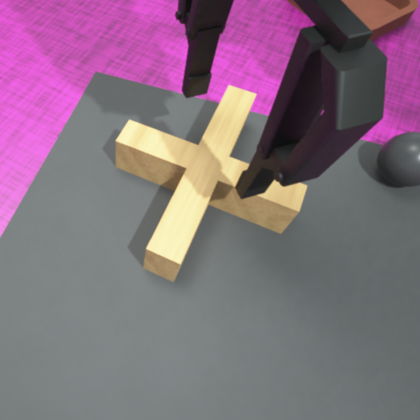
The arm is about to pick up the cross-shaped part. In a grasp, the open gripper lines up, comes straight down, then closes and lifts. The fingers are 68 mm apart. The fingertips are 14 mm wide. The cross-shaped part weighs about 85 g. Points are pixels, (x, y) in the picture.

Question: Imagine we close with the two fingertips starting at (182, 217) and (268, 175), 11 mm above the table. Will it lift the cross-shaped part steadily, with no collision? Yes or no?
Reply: No
